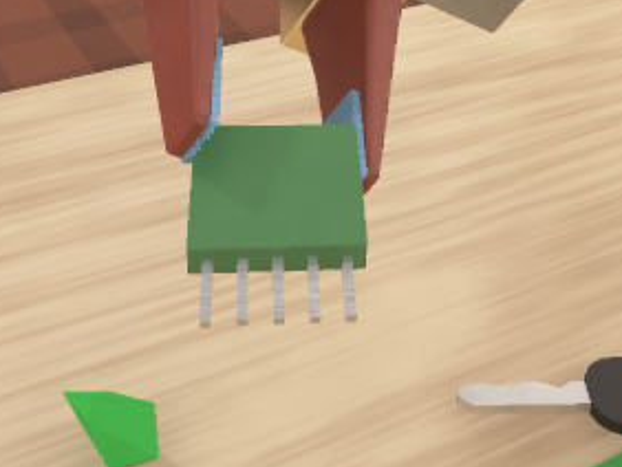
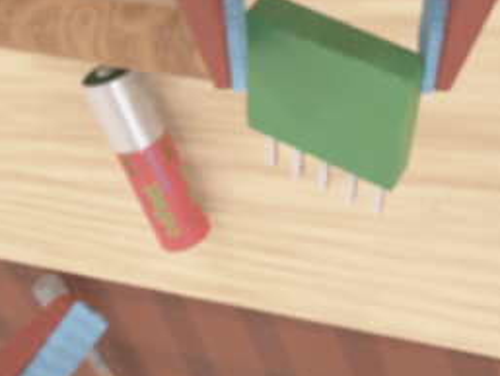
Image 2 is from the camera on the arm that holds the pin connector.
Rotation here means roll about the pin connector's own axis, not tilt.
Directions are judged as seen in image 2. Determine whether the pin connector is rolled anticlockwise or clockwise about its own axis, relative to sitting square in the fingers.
Clockwise
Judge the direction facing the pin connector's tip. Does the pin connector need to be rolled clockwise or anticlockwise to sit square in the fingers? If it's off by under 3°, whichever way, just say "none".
Clockwise
